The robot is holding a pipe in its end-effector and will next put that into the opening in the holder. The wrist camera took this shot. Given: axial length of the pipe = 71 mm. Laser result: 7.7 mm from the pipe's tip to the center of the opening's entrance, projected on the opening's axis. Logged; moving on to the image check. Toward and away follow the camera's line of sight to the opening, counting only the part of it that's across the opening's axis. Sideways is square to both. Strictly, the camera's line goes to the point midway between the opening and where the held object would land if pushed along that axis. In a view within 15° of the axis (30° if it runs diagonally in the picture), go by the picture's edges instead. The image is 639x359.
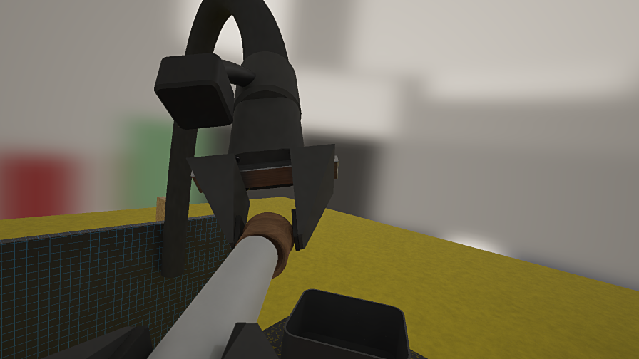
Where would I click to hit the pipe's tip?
(255, 256)
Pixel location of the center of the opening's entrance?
(260, 256)
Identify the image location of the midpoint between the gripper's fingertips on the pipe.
(197, 352)
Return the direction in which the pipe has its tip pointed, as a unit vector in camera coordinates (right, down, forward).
[0.00, -0.14, 0.99]
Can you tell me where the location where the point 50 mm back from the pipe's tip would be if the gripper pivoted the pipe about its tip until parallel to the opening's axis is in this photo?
(210, 353)
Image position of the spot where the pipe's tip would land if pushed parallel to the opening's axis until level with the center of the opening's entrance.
(259, 248)
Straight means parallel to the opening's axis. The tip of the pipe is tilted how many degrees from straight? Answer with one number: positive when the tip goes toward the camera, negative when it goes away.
-3°
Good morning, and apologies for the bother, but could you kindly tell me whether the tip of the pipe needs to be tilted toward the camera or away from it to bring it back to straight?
Toward
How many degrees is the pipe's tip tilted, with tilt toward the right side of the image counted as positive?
2°
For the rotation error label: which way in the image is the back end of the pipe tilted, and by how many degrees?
Left, 2°
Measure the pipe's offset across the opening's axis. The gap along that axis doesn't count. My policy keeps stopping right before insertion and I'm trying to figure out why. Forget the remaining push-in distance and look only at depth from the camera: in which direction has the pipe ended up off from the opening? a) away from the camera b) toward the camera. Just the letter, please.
b
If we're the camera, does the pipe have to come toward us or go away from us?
away from us
